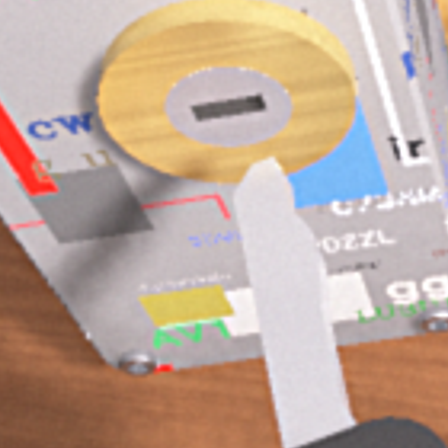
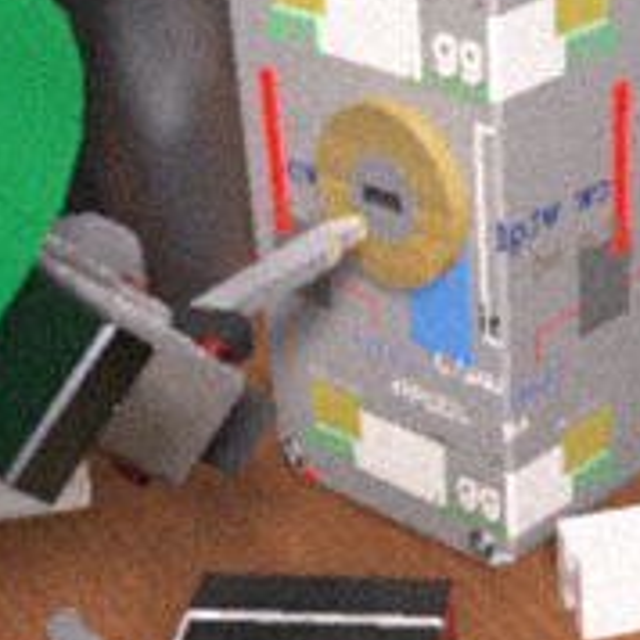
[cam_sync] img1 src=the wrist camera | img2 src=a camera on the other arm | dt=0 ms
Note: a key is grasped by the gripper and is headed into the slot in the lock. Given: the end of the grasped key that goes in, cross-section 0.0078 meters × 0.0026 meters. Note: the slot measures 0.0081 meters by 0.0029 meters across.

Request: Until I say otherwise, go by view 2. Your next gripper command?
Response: Swing the key's rear end 4.5° up in the image and 9.0° away from the camera, pivoting on its tip. Twist it 7.3° clockwise, as seen from its rear end. Shift the key 2.1 mm up in the image and 3.8 mm away from the camera. Then slide it straight in.

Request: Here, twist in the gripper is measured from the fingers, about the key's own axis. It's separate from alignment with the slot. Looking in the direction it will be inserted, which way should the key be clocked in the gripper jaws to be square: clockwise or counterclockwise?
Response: Clockwise

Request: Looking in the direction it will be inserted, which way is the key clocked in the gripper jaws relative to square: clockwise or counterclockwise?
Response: Counterclockwise
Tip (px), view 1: [267, 167]
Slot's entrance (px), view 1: [228, 107]
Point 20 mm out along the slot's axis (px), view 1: [226, 260]
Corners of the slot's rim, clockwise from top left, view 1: [189, 105], [261, 94], [268, 110], [197, 121]
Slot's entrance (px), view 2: [382, 198]
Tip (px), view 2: [358, 225]
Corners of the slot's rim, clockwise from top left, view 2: [362, 182], [401, 195], [402, 214], [363, 200]
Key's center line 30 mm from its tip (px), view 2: [226, 308]
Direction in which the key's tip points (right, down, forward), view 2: [0.53, -0.47, 0.70]
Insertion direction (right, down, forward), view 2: [0.67, -0.43, 0.60]
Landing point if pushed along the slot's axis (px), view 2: [403, 204]
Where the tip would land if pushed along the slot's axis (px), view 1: [266, 100]
